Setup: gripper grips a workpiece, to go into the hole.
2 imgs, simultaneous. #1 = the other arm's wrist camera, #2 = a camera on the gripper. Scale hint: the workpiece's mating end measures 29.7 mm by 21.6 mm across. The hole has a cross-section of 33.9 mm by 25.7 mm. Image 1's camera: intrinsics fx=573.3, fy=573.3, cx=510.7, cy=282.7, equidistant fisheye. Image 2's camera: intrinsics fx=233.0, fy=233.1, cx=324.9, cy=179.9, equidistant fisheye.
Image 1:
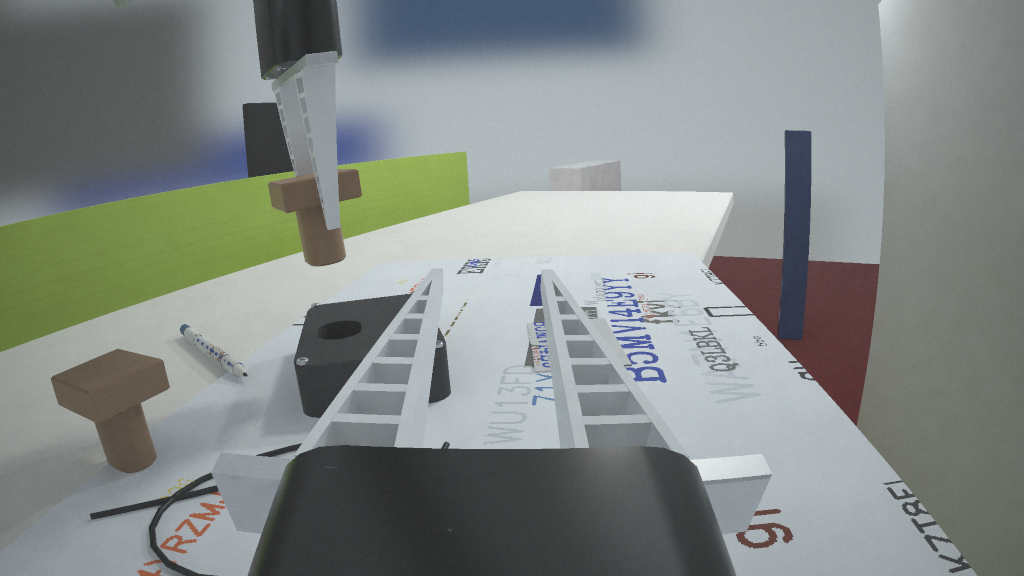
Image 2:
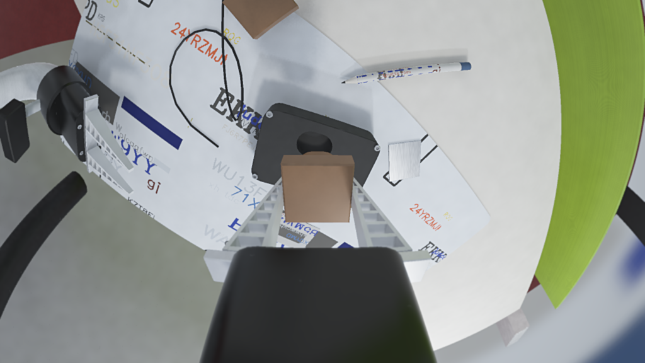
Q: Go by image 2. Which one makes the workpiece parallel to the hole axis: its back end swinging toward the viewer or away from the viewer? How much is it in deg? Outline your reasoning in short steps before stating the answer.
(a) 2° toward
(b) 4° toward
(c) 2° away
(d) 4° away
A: If it were straight, the workpiece would be seen about 28° from end-on
It's seen about 24° from end-on
Its back end leans 28 - 24 = 4° toward the viewer, so its tip points away from the viewer
=> d
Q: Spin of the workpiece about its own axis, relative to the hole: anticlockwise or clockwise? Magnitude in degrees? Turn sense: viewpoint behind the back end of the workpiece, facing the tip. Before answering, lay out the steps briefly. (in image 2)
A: Across its tip, its midline runs from [300, 164] to [335, 164]
Matched to the hole, that would run from [300, 159] to [334, 169]
So it's rolled about 18° anticlockwise
=> anticlockwise, 18°
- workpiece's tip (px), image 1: [325, 260]
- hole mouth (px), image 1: [339, 329]
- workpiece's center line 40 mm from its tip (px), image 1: [312, 189]
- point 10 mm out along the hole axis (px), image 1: [336, 312]
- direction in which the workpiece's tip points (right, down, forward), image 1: [0.11, 0.95, 0.29]
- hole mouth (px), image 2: [314, 145]
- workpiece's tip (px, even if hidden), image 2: [317, 164]
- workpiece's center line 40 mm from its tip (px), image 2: [317, 190]
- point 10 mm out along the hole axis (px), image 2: [314, 150]
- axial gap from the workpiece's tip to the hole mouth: 40.0 mm
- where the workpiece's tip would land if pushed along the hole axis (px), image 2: [317, 143]
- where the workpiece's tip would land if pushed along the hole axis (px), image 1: [335, 329]
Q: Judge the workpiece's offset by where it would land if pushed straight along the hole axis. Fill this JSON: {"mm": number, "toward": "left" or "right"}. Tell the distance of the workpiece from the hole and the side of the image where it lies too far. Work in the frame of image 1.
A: {"mm": 2.4, "toward": "left"}
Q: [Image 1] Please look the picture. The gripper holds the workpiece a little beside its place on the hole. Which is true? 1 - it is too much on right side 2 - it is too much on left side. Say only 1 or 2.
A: 2
